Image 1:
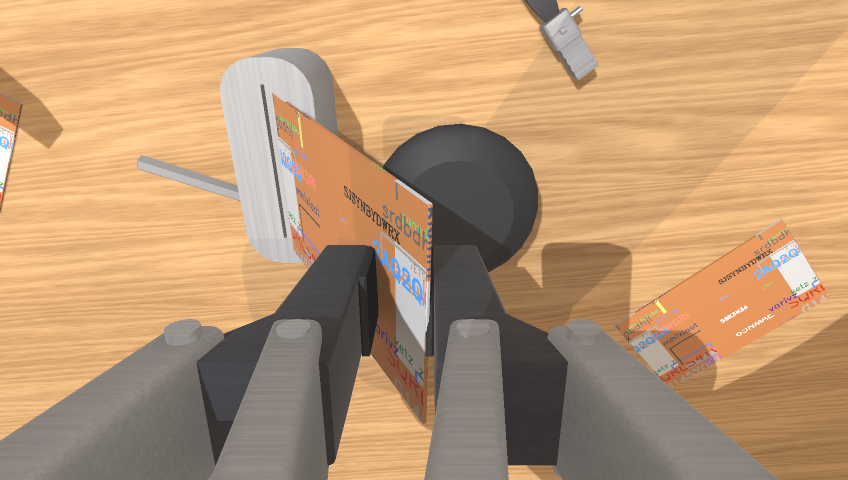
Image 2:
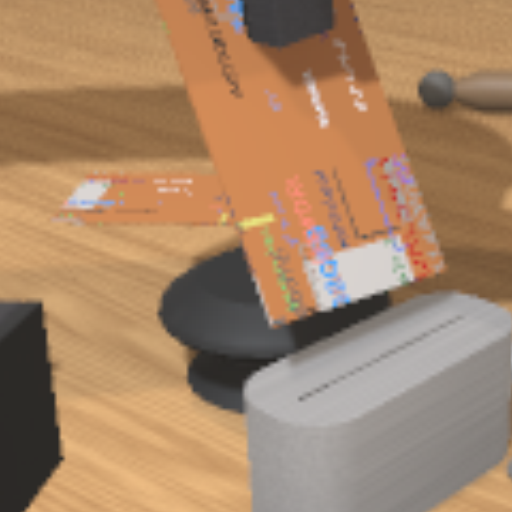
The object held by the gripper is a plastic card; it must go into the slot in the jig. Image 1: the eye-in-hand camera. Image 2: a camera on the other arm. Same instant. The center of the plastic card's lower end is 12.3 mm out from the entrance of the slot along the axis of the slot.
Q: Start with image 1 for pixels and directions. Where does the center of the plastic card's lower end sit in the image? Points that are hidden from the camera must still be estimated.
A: (285, 178)

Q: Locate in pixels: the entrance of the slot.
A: (274, 166)

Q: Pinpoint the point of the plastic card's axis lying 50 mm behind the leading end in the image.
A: (350, 247)

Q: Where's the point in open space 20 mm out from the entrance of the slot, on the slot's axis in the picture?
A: (256, 186)

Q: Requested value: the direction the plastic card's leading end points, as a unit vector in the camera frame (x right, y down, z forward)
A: [-0.53, -0.44, 0.72]

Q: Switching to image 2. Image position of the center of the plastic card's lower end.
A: (365, 297)

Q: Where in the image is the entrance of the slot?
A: (387, 354)

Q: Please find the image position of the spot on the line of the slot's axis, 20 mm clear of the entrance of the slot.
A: (386, 275)

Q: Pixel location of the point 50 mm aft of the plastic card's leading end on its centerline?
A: (292, 90)

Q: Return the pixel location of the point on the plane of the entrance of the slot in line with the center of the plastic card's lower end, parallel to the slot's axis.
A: (366, 345)

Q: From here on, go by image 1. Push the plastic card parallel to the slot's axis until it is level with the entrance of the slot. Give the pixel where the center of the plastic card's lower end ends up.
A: (294, 166)

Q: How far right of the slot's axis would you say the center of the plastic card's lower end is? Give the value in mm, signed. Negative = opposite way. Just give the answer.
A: 7

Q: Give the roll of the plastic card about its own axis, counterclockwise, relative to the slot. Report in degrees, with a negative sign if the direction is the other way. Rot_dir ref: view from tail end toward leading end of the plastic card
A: -0.5

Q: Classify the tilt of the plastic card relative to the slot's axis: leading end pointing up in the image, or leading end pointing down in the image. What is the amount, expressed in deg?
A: up, 4.4 deg

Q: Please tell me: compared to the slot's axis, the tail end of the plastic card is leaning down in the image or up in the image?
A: down

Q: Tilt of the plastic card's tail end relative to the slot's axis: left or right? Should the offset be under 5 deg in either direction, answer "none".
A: right

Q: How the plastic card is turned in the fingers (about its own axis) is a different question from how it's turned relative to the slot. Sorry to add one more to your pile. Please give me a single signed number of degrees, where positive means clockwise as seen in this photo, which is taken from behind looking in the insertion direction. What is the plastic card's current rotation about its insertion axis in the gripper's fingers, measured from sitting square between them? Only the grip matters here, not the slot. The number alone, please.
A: 1.5

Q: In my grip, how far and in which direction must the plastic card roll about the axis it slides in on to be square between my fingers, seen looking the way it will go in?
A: 1.5° counterclockwise
